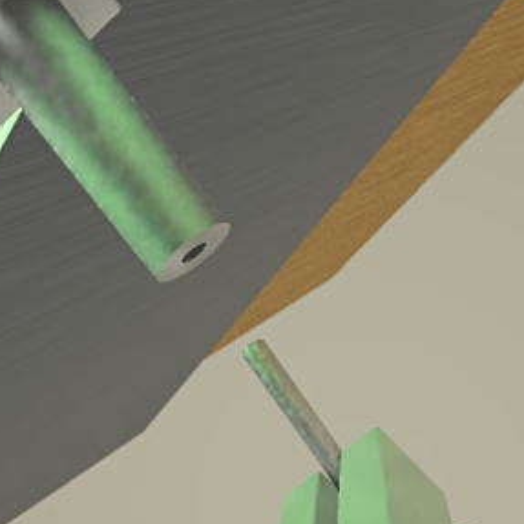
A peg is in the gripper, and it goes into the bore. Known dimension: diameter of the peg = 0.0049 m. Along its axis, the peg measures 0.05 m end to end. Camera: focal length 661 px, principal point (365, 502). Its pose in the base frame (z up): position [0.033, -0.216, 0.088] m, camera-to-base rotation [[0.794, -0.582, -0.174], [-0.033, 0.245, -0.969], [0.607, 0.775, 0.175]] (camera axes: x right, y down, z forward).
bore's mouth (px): (193, 253)
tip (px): (251, 345)
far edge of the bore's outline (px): (196, 256)
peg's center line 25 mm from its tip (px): (330, 456)
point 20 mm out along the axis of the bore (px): (265, 344)
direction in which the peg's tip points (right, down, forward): [-0.58, -0.81, -0.08]
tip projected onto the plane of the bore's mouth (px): (186, 261)
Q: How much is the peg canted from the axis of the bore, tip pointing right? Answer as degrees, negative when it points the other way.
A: +3
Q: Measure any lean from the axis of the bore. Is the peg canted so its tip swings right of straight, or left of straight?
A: Right
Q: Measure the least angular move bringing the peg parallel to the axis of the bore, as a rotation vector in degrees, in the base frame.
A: [6, 2, 0]
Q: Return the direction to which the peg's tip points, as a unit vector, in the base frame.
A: [0.03, -0.10, -0.99]
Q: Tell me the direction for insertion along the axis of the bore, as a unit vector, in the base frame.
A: [0.00, 0.00, -1.00]
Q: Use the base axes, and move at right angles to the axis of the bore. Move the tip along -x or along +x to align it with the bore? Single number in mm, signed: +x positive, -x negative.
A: +2
